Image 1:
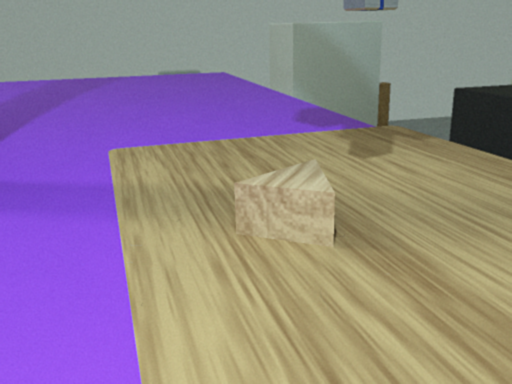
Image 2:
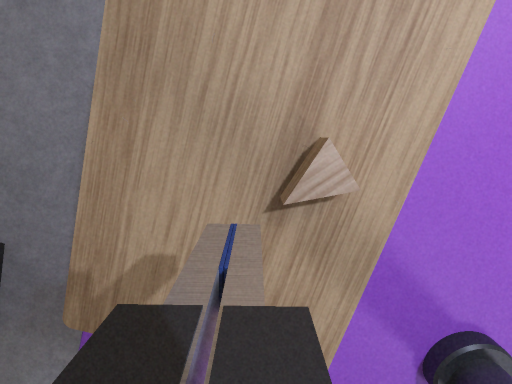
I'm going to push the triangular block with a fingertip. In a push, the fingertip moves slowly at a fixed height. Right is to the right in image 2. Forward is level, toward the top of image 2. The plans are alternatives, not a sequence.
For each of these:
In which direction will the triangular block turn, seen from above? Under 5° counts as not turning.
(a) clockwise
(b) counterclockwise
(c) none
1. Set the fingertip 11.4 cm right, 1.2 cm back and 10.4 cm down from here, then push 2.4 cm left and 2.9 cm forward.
b
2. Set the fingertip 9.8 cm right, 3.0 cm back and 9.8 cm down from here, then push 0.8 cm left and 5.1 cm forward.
b
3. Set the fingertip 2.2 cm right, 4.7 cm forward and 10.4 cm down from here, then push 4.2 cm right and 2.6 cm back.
c
